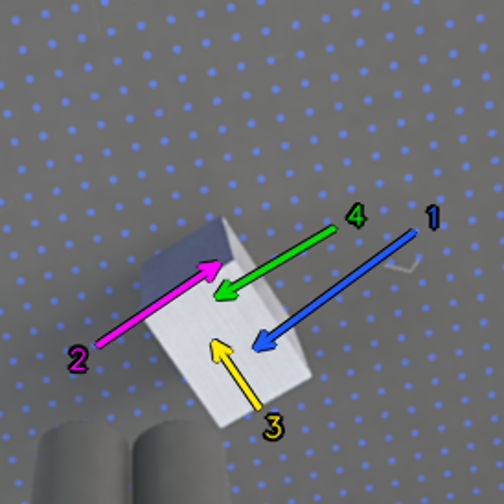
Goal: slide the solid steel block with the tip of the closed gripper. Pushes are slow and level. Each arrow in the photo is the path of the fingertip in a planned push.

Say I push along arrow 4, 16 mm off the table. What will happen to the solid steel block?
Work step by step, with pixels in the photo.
The push goes from [333, 228] to [218, 296].
In the photo, it goes mostly left.
The center of mass is at [221, 316]. Projected to the push's height, it's at [220, 312].
The push's line passes above the center of mass.
Pushing left, above the center of mass, turns it counterclockwise.
Answer: It slides, and turns counterclockwise by about 20° (seen from above).
